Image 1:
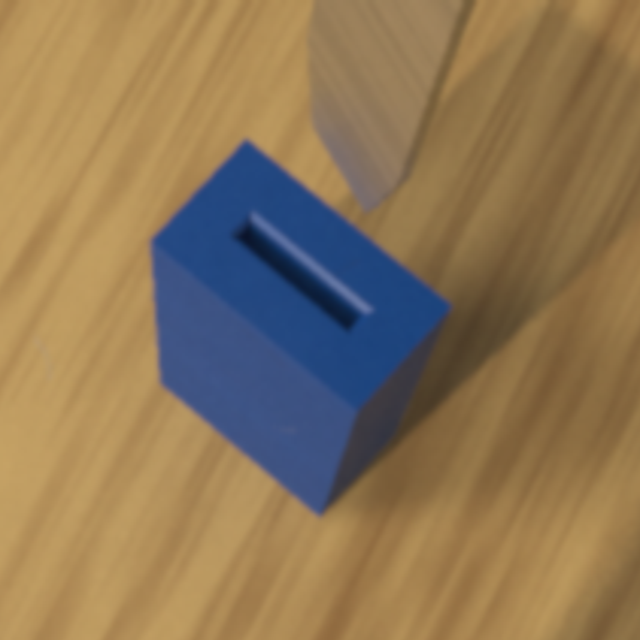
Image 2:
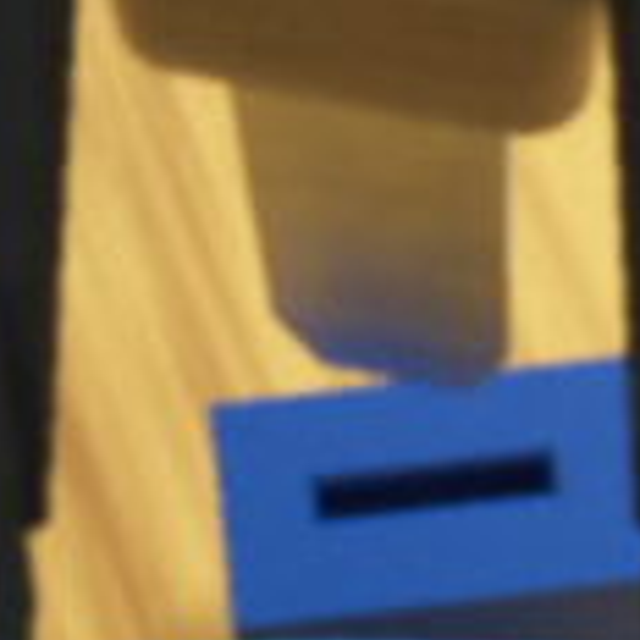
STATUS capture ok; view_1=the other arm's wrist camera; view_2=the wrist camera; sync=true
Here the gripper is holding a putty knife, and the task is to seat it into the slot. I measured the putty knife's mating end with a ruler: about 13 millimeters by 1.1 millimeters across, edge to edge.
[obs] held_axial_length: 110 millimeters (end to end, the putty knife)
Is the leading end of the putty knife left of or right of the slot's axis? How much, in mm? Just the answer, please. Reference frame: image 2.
left, 2.1 mm
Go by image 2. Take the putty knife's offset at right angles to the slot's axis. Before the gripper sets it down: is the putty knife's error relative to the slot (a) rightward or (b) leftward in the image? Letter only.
b
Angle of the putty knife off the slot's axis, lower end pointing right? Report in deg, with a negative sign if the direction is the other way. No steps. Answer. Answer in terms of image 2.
+2
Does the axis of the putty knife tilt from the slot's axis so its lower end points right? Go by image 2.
yes
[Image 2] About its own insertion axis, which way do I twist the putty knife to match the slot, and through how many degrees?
Counterclockwise, through 19 degrees.
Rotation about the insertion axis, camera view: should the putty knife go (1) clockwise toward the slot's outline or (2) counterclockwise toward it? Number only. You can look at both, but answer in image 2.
2
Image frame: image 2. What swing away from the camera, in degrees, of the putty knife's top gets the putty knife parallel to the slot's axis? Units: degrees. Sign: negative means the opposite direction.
+1
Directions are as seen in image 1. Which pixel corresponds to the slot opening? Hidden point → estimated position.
(300, 272)
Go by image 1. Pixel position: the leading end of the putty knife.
(341, 168)
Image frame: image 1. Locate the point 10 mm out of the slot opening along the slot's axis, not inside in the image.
(310, 218)
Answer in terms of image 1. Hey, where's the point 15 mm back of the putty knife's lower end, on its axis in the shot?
(374, 46)
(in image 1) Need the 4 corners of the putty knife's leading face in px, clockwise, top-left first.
(311, 126), (318, 123), (371, 210), (365, 213)
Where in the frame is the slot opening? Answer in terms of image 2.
(433, 488)
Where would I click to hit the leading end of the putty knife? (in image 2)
(396, 375)
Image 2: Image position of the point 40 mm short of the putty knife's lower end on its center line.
(367, 90)
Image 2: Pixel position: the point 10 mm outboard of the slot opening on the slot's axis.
(434, 433)
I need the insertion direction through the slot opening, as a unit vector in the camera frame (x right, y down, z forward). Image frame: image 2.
[0.02, 0.46, 0.89]
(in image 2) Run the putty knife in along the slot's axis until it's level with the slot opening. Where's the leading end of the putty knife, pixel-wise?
(398, 491)
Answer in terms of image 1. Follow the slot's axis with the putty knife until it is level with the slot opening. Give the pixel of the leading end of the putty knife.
(317, 287)
